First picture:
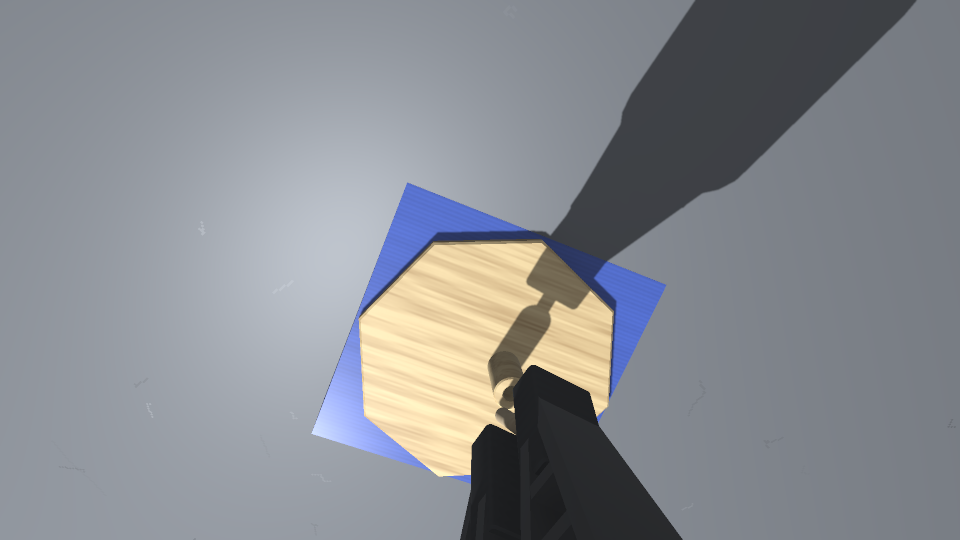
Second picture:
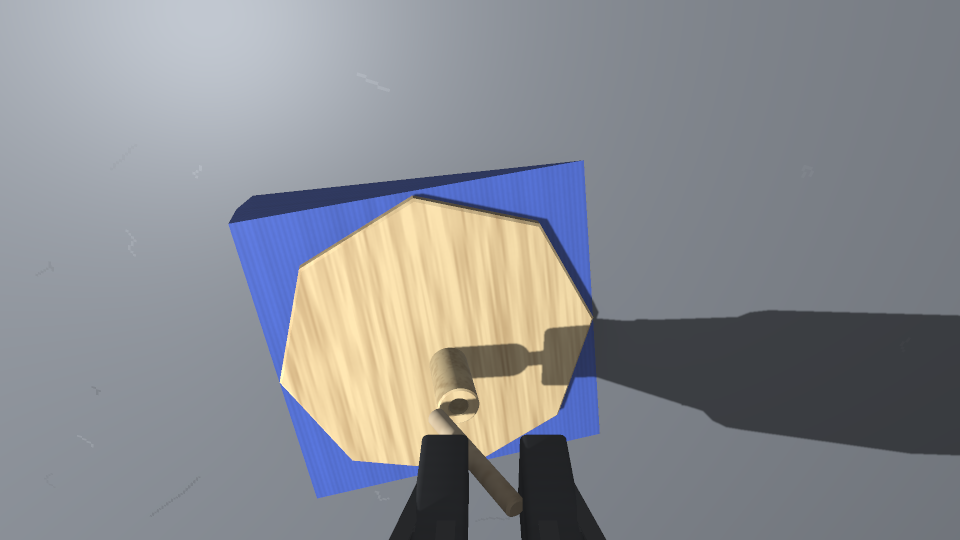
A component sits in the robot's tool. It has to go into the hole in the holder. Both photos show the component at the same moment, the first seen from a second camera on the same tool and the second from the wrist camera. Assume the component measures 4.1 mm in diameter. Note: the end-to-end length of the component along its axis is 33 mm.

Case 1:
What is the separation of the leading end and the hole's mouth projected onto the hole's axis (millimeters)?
2.1 mm
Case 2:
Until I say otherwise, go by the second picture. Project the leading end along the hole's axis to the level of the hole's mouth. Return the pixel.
[434, 410]
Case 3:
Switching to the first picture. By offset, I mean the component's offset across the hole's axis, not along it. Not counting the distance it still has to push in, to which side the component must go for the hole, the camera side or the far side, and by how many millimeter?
To the camera side, 4.1 mm.
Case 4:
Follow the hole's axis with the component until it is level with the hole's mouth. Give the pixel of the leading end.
[501, 411]
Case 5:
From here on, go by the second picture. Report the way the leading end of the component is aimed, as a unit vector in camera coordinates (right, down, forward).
[-0.50, -0.32, 0.80]
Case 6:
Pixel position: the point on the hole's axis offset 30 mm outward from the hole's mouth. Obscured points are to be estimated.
[482, 504]
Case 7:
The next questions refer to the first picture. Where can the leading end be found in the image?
[502, 414]
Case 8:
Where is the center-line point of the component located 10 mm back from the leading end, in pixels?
[511, 421]
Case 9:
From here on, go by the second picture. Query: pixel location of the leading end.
[435, 415]
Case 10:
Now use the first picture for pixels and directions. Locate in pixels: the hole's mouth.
[511, 394]
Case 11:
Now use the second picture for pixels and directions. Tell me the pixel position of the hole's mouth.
[458, 407]
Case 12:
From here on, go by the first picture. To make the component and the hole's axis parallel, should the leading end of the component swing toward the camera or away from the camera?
Toward
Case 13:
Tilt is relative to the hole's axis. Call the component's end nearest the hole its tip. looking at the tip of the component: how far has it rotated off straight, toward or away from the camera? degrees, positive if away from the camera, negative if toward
+16°
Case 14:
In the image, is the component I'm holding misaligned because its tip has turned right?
No
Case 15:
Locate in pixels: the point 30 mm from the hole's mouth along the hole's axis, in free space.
[528, 455]
